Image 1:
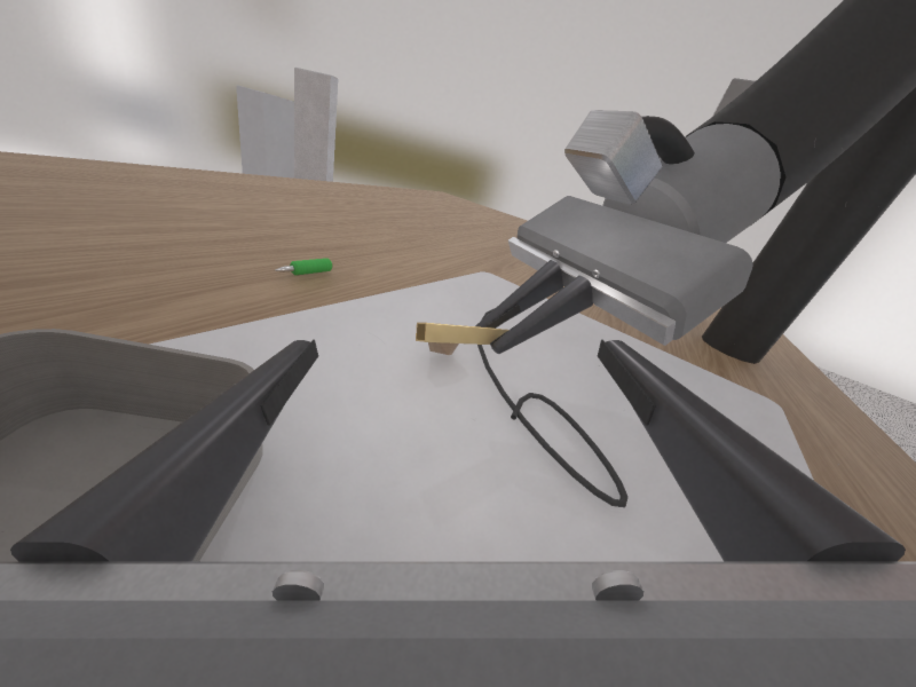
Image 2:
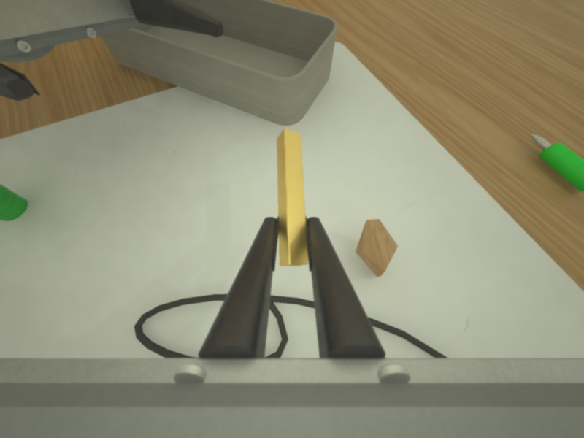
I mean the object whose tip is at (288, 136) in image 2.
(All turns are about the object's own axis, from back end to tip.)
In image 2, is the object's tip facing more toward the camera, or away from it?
Away
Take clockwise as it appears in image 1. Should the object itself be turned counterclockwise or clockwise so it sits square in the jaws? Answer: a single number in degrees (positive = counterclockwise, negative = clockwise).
-28.4
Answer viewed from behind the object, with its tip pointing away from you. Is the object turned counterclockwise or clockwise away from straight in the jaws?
Clockwise
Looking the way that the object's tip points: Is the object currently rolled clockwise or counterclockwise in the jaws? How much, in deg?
28.4 degrees clockwise
